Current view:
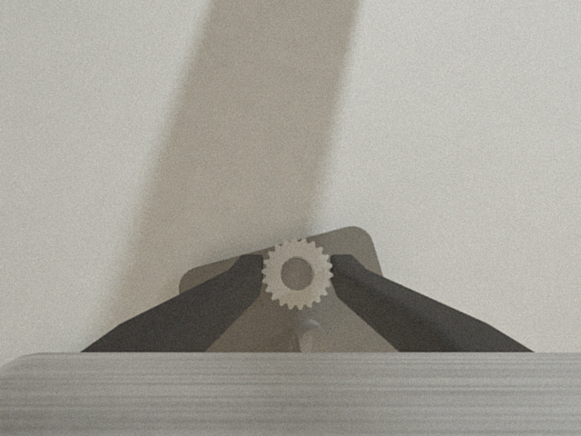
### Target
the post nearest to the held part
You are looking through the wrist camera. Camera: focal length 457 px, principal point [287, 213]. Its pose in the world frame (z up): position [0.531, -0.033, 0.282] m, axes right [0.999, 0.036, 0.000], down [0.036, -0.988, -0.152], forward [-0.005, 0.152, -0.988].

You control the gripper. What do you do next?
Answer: It's lined up and straight, so slide it straight on.

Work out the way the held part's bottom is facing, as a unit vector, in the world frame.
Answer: [0.00, 0.00, -1.00]

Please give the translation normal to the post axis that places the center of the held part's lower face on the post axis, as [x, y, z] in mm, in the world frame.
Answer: [0.0, 0.0, 0.0]
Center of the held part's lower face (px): [296, 273]
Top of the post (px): [296, 274]
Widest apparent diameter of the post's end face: 31 px
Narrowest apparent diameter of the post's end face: 30 px
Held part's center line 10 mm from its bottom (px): [297, 273]
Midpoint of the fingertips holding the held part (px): [296, 267]
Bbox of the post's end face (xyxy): [281, 259, 311, 289]
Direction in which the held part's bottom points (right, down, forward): [0.00, 0.15, 0.99]

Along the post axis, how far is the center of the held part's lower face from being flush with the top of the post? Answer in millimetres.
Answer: Can't tell exactly from nearly end-on: probably 0 to 18 mm. A look from the side would settle it.
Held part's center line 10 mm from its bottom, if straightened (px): [297, 273]
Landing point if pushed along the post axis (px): [296, 274]
